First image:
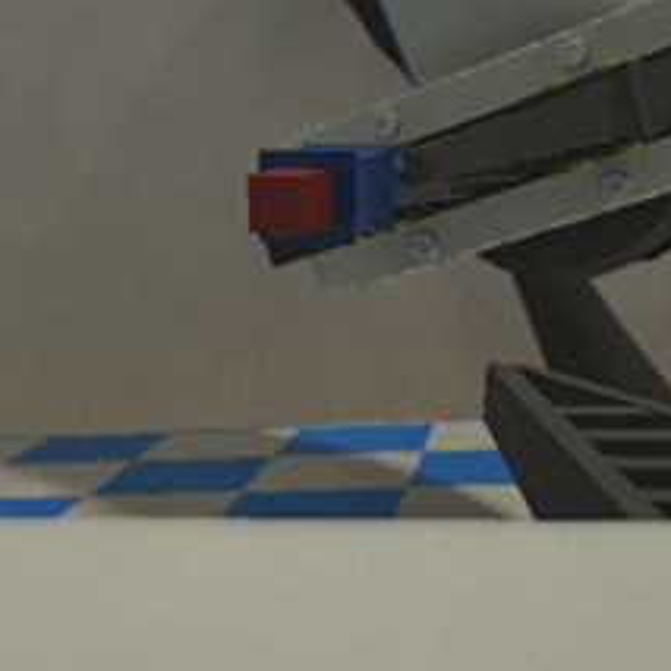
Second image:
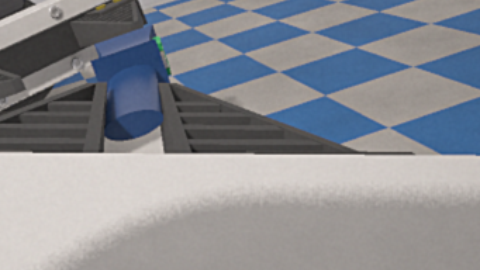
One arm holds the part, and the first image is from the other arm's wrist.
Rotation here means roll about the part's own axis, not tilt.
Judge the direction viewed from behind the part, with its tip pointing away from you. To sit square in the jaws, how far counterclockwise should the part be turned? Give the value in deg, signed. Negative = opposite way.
-19.8
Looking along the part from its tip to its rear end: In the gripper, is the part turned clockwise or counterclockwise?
Clockwise
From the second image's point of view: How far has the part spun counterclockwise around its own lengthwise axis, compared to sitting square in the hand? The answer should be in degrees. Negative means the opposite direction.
+19.8
